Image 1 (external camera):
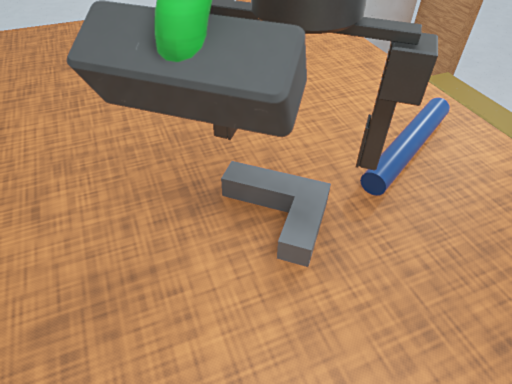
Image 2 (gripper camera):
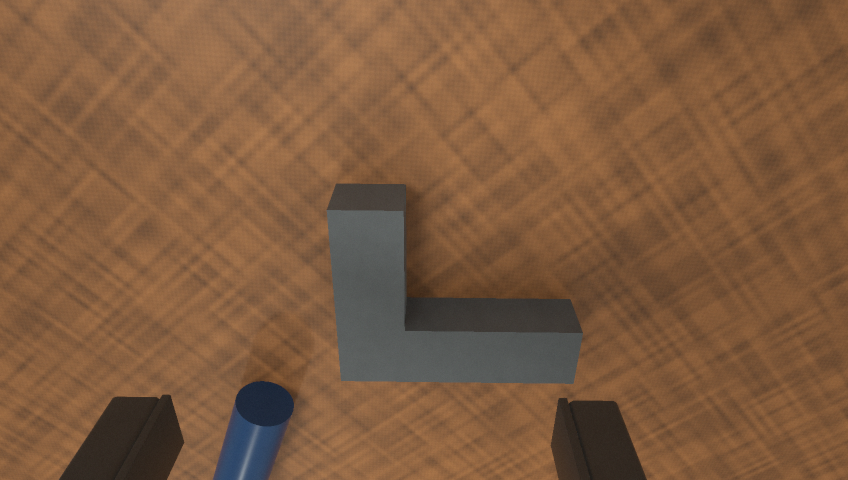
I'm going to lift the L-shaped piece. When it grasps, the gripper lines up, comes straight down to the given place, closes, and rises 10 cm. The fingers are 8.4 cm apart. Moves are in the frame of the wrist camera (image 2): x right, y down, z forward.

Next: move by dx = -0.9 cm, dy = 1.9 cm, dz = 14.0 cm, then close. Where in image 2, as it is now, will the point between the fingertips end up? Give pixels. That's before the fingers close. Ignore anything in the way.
(377, 364)

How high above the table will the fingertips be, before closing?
1.1 cm

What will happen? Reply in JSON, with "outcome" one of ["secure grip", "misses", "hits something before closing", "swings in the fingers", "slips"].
{"outcome": "hits something before closing"}

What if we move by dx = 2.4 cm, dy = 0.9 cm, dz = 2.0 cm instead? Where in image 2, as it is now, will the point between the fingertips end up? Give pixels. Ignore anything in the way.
(467, 428)

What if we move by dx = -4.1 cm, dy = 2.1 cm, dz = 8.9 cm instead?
(283, 399)

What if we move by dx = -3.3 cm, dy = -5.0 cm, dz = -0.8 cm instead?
(207, 193)

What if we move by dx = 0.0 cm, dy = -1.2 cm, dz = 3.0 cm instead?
(377, 342)

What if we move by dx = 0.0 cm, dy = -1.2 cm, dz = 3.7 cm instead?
(379, 336)
